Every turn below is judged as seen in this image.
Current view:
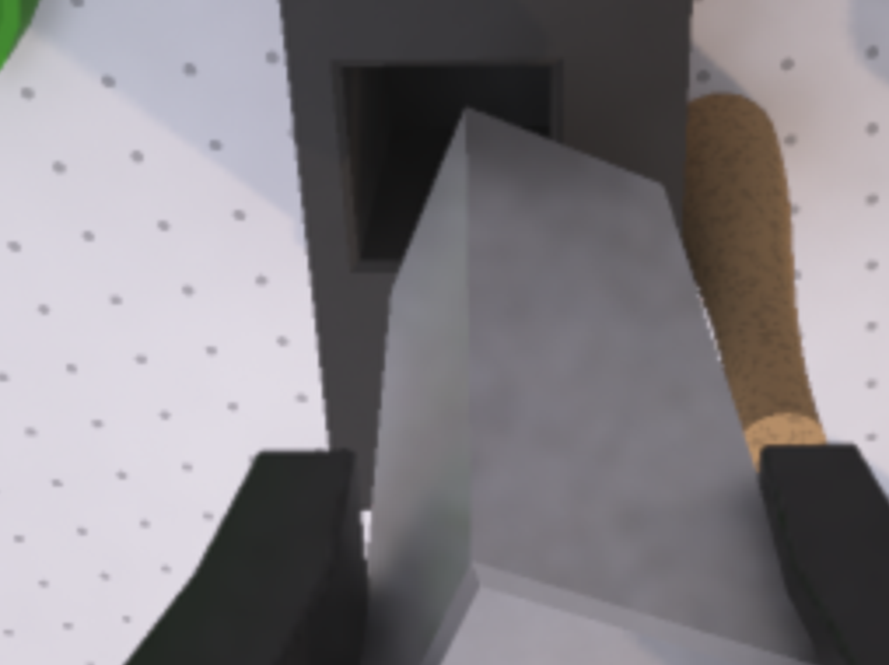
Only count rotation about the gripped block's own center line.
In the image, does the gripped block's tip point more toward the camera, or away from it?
away

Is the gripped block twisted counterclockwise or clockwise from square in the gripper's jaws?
clockwise

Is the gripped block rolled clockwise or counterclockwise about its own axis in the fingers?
clockwise
